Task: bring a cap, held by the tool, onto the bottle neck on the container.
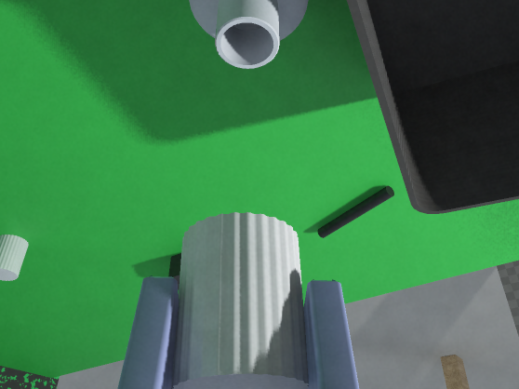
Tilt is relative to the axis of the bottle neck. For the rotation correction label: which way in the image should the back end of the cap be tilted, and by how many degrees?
Left, 2°
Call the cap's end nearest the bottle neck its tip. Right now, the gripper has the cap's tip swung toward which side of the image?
Left
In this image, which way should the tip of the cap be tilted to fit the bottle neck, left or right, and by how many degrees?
Right, 2 degrees
